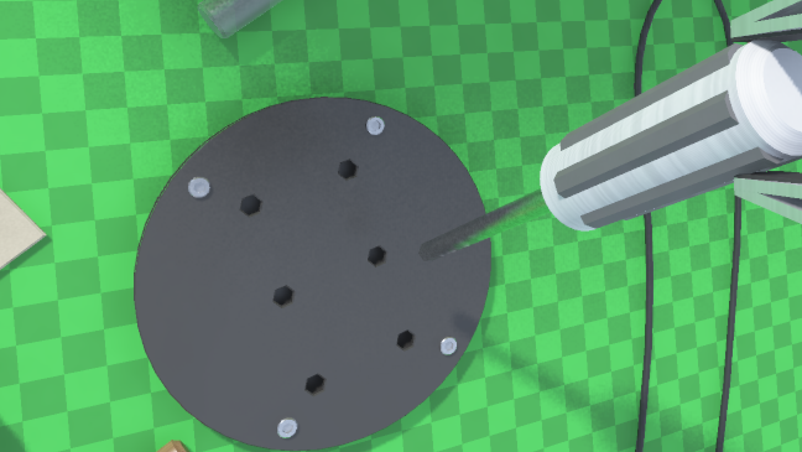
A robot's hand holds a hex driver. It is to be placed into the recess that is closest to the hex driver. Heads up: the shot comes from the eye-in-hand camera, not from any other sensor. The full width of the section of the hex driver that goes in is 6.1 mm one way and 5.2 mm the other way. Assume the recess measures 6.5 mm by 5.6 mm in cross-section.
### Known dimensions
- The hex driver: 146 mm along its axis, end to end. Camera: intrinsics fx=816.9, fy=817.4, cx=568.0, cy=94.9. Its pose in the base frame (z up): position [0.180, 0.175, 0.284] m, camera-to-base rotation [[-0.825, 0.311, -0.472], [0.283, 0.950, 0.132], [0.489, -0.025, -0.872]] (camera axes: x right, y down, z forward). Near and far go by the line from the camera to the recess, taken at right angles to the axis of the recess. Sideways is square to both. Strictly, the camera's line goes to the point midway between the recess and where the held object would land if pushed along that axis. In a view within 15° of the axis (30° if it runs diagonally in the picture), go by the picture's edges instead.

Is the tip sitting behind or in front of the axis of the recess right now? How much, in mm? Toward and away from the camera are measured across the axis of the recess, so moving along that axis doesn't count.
0.6 mm behind

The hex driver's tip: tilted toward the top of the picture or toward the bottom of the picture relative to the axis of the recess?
Down

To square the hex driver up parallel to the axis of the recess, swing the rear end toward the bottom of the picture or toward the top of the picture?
Down

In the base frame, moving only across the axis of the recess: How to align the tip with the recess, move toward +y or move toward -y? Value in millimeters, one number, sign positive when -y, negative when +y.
-4.7

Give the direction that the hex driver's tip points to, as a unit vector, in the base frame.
[0.19, 0.26, -0.95]

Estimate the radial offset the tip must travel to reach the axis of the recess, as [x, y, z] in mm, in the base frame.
[5.8, 4.7, 0.0]

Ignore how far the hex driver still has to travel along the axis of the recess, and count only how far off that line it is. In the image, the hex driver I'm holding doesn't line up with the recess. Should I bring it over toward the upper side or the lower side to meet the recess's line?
lower

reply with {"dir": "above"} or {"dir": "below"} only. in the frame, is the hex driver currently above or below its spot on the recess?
{"dir": "above"}

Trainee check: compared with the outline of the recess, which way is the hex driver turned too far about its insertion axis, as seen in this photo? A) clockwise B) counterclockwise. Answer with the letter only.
A

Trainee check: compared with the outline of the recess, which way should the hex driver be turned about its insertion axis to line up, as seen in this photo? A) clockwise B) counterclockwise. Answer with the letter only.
B

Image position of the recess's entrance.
(377, 256)

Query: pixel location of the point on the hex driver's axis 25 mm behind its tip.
(463, 236)

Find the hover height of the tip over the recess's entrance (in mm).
37.9

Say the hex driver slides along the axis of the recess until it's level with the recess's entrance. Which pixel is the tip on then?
(389, 236)

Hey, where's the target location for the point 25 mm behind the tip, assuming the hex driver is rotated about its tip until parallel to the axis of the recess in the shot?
(457, 265)

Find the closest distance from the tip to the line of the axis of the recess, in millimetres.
7.5

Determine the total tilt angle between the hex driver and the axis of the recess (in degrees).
19
